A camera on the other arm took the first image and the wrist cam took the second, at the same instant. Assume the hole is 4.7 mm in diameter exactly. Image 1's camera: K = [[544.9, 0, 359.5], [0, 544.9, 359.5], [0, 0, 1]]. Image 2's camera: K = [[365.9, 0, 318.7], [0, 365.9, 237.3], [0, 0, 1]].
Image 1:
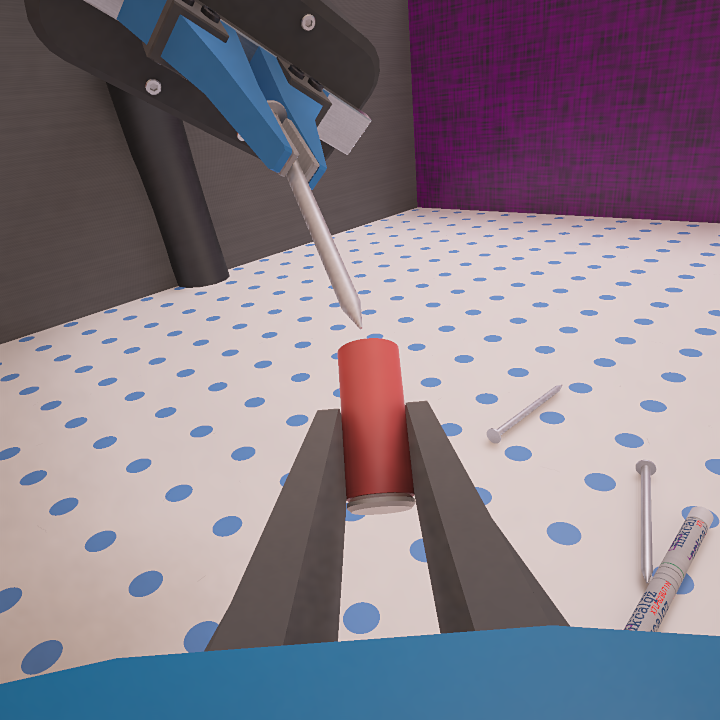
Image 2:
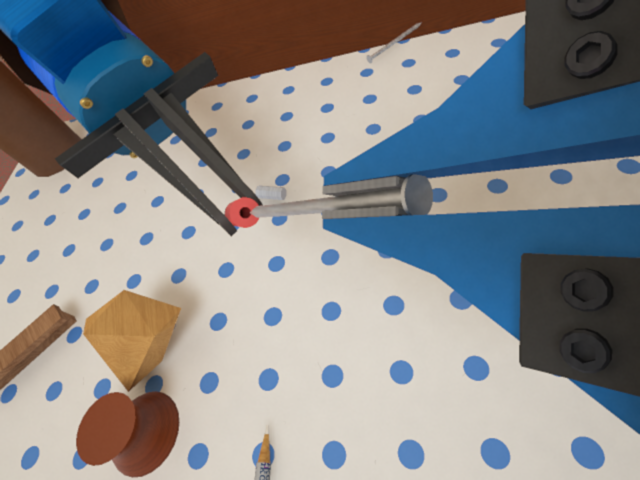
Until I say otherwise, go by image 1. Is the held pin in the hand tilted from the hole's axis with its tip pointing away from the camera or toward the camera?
Toward
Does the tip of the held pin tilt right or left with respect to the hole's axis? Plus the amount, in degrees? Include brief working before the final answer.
Tip at [361, 328]
50 mm back along its center line: [296, 179]
If it were straight, that would be at [345, 138]
The difference has a component of 53.6 px left
At about 4.09 px/mm, that's 53.6 / 4.09 = 13.1 mm
Its rear end leans asin(13.1 / 50) = 15° that way, so its tip points right
Answer: Right, 15°
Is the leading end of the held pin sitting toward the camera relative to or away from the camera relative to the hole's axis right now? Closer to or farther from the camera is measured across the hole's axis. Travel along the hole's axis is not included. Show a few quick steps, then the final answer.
Tip at [361, 328], hole at [368, 351]
Gap along the axis ≈ 5.6 mm
Pushed straight in, it lands at [363, 353]
Its miss has a component of 1.9 px away from the camera
Scale that way ≈ 2.0 px/mm
Offset = 1.9 / 2.0 = 1.0 mm
Answer: Away
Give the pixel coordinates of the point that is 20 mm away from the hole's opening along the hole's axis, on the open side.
[360, 264]
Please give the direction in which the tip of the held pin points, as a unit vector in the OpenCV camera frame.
[0.32, 0.78, -0.54]
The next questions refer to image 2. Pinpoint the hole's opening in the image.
[245, 212]
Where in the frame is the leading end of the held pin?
[250, 212]
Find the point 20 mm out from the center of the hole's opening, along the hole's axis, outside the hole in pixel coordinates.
[252, 212]
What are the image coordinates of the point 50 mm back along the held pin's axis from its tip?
[332, 204]
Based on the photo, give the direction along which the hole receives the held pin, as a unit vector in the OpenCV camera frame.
[-0.31, -0.05, 0.95]
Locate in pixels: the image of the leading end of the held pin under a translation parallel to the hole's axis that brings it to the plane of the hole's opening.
[248, 212]
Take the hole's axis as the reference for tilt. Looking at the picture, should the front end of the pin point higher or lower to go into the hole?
higher
